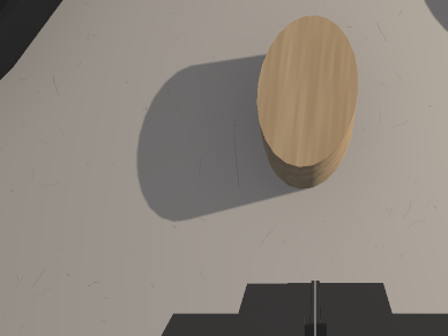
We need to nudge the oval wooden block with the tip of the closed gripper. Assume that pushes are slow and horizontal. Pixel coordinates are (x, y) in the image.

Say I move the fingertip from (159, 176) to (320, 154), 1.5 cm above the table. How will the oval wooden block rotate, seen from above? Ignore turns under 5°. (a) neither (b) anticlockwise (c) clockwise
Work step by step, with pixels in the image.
In the image, it goes mostly right.
The center of mass is at (308, 101).
The push's line passes below the center of mass.
Pushing right, below the center of mass, turns it counterclockwise.
Answer: b
